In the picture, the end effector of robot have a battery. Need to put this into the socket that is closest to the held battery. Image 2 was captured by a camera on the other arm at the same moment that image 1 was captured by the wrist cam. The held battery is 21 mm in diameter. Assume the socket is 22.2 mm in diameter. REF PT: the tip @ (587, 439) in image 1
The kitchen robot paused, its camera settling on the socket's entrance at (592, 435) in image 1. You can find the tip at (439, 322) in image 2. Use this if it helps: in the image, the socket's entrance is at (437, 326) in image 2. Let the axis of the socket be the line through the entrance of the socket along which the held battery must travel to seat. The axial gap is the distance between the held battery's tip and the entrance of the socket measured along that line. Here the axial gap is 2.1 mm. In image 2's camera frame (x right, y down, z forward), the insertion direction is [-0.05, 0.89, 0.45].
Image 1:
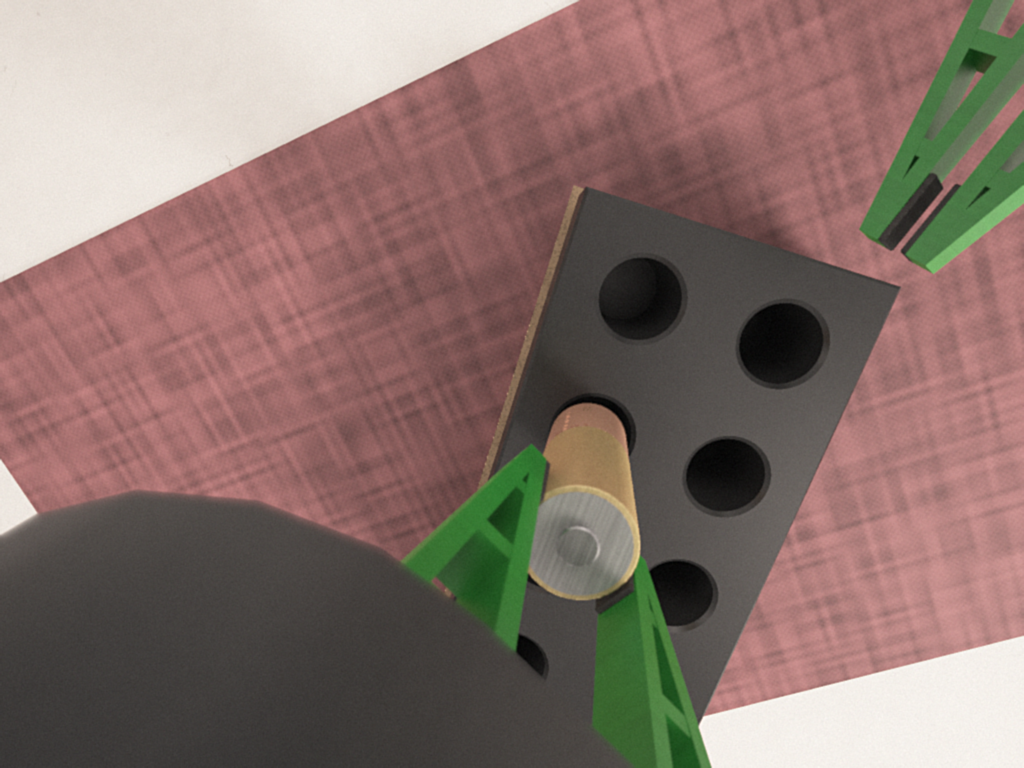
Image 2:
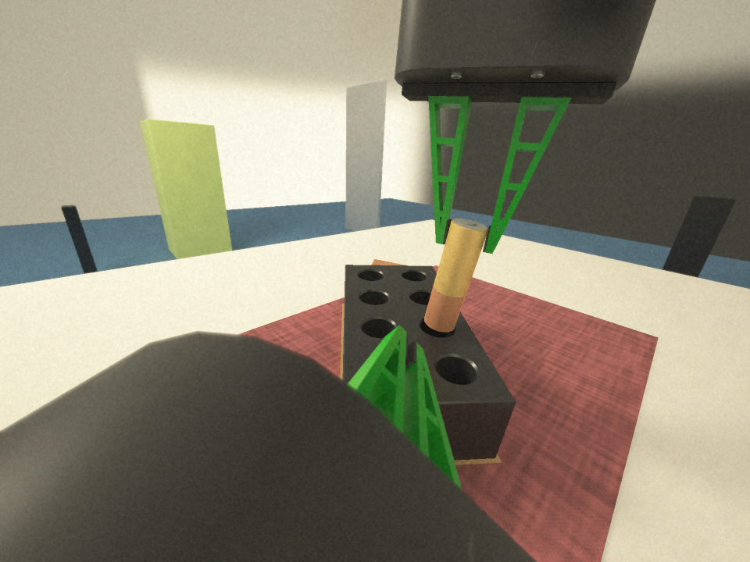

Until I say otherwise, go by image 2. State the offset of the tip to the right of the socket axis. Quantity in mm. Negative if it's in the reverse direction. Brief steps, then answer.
Tip at (439, 322), socket at (437, 326)
Gap along the axis ≈ 2.1 mm
Pushed straight in, it lands at (438, 325)
Its miss has a component of 1.1 px to the right
Scale that way ≈ 1.51 px/mm
Offset = 1.1 / 1.51 = 0.7 mm
So: 0.7

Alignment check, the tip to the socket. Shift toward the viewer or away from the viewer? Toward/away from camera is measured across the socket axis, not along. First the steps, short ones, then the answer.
Image 2: tip at (439, 322), socket at (437, 326)
Image 1: tip at (587, 439), socket at (592, 435)
Let g be the gap along the axis, d the offset away from image 2's camera, and s the offset to the right in image 2
s ≈ 0.7 mm
In image 2 it looks 2.5 mm out along the axis: 0.83 g + 0.56 d = 2.5
In image 1 it looks -1.5 mm across the axis (right is positive): -0.77 d - 0.63 s = -1.5
Solving: g = 2.1 mm, d = 1.4 mm
So: Toward

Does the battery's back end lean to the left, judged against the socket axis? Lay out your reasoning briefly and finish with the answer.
Tip at (439, 322)
50 mm back along its center line: (460, 256)
If it were straight, that would be at (451, 254)
The difference has a component of 8.9 px to the right
At about 1.71 px/mm, that's 8.9 / 1.71 = 5.2 mm
Its back end leans asin(5.2 / 50) = 6° that way, so its tip points to the left
So: No
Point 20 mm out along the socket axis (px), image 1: (597, 460)
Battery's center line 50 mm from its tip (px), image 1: (581, 503)
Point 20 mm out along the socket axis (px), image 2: (441, 301)
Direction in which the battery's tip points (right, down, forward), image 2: [-0.15, 0.87, 0.47]
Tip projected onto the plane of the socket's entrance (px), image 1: (587, 437)

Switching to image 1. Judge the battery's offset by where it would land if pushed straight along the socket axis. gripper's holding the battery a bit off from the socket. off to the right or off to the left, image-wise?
to the left
